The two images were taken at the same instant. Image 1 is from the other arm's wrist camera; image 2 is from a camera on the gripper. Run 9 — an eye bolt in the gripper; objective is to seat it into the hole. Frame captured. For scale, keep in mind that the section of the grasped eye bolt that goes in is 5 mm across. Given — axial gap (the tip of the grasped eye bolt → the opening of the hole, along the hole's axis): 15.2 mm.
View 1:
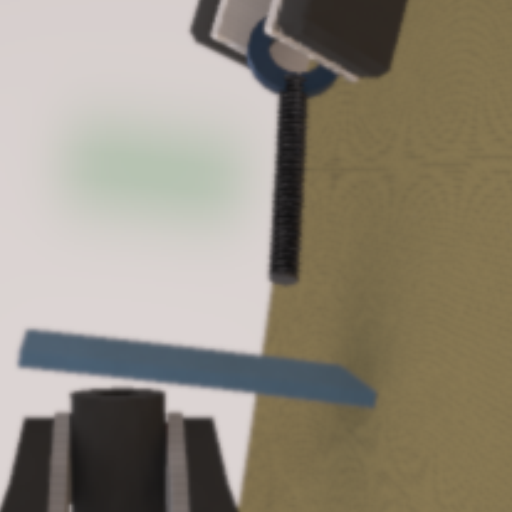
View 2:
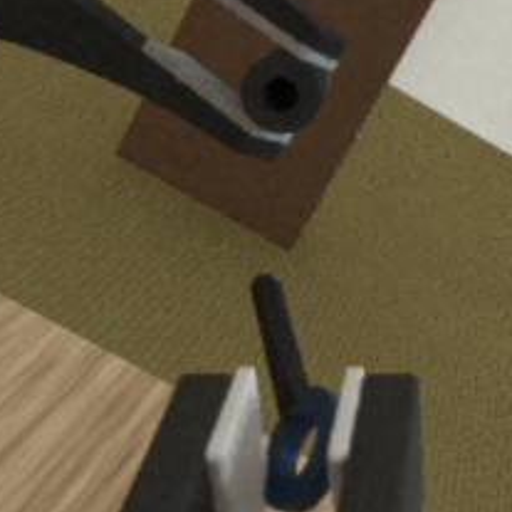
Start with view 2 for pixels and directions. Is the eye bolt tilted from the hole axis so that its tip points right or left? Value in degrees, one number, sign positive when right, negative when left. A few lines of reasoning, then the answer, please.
Tip at (265, 285)
30 mm back along its center line: (294, 401)
If it were straight, that would be at (240, 350)
The difference has a component of 49.6 px right
At about 7.71 px/mm, that's 49.6 / 7.71 = 6.4 mm
Its back end leans asin(6.4 / 30) = 12° that way, so its tip points left
So: -12
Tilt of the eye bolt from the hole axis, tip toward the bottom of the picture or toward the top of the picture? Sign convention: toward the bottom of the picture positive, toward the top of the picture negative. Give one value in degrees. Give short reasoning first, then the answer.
Tip at (265, 285)
30 mm back along its center line: (294, 401)
If it were straight, that would be at (240, 350)
The difference has a component of 58.6 px toward the bottom of the picture
At about 7.15 px/mm, that's 58.6 / 7.15 = 8.2 mm
Its back end leans asin(8.2 / 30) = 16° that way, so its tip points toward the top of the picture
So: -16
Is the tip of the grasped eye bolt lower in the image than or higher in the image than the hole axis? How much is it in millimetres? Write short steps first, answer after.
Tip at (265, 285), hole at (280, 95)
Gap along the axis ≈ 15.2 mm
Pushed straight in, it lands at (275, 260)
Its miss has a component of 165.2 px toward the bottom of the picture
Scale that way ≈ 5.79 px/mm
Offset = 165.2 / 5.79 = 28.5 mm
So: 28.5 mm lower
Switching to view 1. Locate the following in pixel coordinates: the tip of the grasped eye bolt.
(283, 280)
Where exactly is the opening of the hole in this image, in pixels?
(118, 393)
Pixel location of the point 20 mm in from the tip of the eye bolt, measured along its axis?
(290, 161)
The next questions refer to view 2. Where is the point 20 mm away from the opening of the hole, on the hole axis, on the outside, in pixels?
(267, 108)
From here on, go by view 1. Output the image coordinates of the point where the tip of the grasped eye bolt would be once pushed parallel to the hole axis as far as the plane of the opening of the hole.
(283, 380)
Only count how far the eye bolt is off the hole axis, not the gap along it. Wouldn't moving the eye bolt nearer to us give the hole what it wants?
Yes
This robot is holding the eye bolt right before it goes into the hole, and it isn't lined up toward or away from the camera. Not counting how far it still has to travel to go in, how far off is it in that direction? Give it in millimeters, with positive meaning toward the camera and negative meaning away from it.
-15.8 mm
